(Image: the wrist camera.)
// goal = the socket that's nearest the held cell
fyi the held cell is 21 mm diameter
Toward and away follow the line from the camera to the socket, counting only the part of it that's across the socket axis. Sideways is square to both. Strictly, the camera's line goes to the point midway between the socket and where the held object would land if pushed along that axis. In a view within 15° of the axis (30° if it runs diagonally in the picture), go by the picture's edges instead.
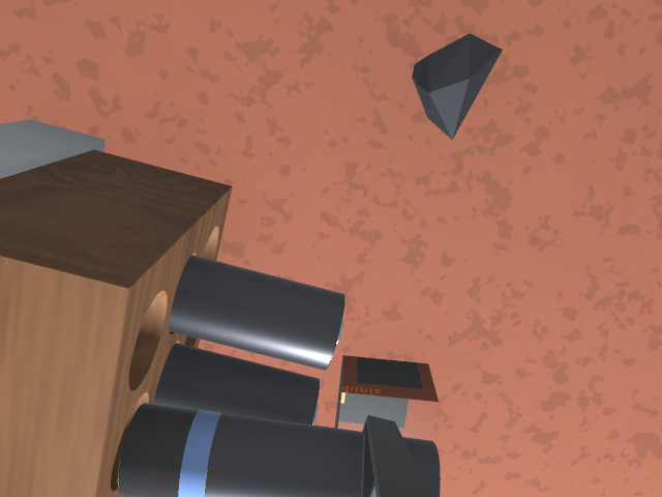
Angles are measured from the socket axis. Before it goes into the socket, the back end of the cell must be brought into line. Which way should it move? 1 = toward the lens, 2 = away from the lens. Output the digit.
2
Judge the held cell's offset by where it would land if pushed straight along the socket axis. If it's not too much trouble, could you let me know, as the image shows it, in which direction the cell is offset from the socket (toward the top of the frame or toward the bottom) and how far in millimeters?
Toward the bottom of the frame, 1.6 mm
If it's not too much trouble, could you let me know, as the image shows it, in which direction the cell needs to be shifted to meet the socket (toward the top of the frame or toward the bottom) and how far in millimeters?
Toward the top of the frame, 1.6 mm
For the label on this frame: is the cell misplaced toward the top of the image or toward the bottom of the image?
Bottom
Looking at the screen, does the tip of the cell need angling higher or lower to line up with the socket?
Higher
